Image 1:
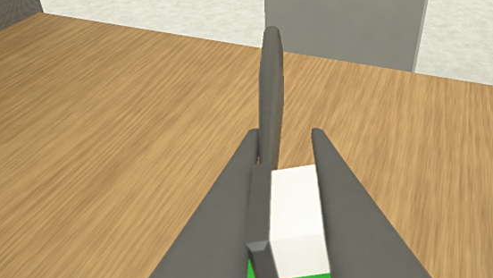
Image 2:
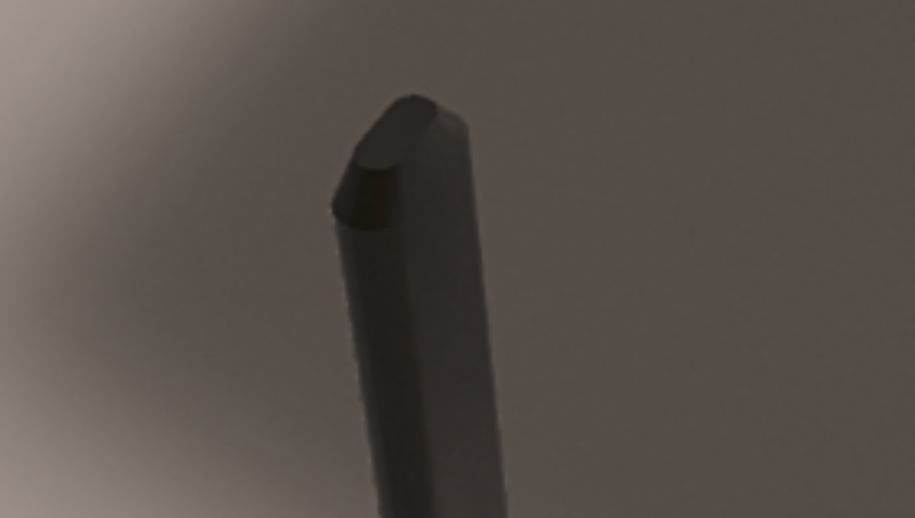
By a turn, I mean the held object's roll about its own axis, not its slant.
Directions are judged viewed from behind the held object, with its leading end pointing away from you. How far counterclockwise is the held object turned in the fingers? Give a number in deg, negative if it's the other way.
10

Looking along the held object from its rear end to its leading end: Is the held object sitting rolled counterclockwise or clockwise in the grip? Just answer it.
Counterclockwise
